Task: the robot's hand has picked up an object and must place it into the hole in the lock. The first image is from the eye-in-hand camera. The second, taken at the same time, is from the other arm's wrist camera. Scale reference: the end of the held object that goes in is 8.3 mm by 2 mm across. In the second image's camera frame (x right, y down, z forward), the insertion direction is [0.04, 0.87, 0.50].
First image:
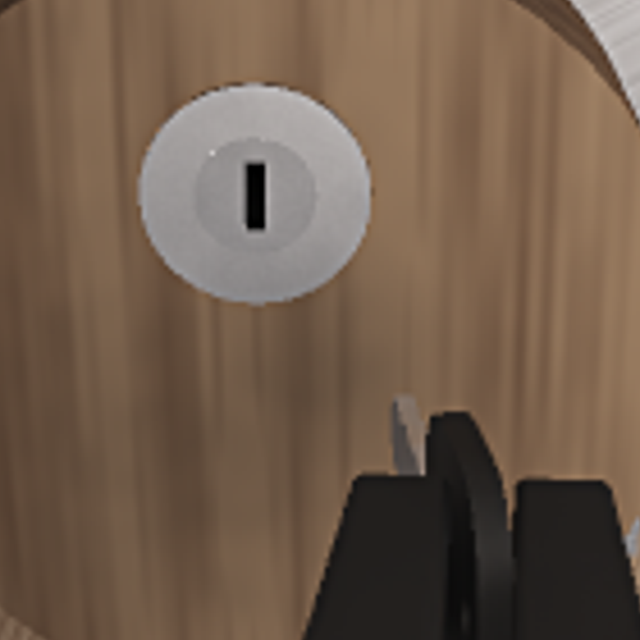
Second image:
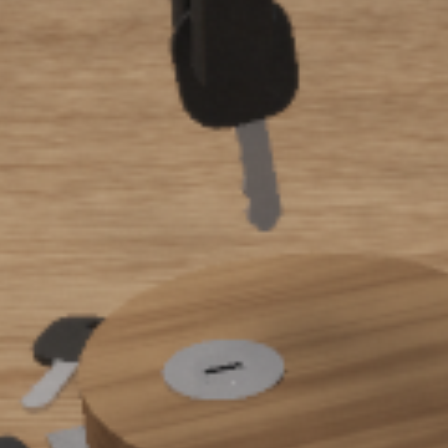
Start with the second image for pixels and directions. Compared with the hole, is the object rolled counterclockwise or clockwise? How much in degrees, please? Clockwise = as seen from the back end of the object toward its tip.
0°
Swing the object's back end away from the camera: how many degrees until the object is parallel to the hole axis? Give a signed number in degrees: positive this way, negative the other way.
-5
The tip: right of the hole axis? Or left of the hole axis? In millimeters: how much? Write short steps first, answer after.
Tip at (266, 229), hole at (223, 368)
Gap along the axis ≈ 23.5 mm
Pushed straight in, it lands at (270, 322)
Its miss has a component of 49.4 px right
Scale that way ≈ 4.43 px/mm
Offset = 49.4 / 4.43 = 11.2 mm
Final answer: Right, 11.2 mm
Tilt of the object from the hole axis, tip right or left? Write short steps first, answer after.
Tip at (266, 229)
30 mm back along its center line: (242, 100)
If it were straight, that would be at (260, 102)
The difference has a component of 17.1 px left
At about 4.64 px/mm, that's 17.1 / 4.64 = 3.7 mm
Its back end leans asin(3.7 / 30) = 7° that way, so its tip points right
Final answer: Right
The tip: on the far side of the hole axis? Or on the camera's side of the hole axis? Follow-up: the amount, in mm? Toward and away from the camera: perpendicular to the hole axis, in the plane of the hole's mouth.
Far side, 20.4 mm
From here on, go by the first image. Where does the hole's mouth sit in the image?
(255, 196)
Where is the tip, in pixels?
(399, 419)
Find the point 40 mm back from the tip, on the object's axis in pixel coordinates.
(468, 584)
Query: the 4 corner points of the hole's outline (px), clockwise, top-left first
(244, 161), (264, 161), (265, 231), (245, 231)
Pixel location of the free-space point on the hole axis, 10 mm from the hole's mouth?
(251, 227)
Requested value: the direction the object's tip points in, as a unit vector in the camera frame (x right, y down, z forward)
[-0.18, -0.24, 0.95]
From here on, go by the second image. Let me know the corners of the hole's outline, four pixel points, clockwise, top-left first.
(203, 370), (240, 362), (243, 366), (206, 374)
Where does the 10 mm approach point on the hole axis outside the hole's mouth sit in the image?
(221, 328)
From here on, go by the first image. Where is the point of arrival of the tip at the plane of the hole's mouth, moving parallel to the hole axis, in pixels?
(393, 329)
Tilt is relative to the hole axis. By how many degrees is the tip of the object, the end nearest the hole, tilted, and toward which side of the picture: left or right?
7° to the left
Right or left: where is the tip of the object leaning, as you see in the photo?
left
